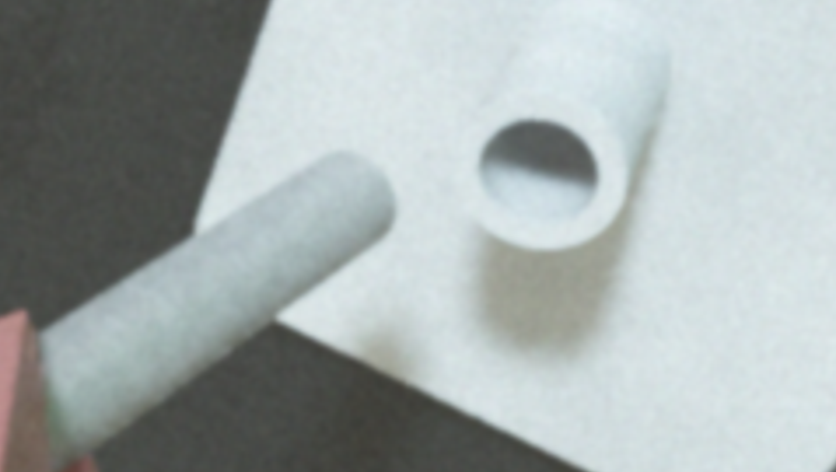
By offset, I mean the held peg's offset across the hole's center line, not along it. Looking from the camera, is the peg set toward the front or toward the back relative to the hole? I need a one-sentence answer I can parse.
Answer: It is set toward the back.

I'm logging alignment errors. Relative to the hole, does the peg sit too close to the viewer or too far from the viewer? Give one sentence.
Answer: It sits too far from the viewer.

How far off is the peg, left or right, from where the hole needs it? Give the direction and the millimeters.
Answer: 18.5 mm left

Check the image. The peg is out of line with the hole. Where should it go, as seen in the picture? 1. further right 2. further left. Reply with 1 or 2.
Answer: 1

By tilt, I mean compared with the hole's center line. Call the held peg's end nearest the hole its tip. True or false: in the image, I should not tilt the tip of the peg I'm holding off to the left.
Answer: False

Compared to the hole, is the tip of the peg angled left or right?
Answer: Right.
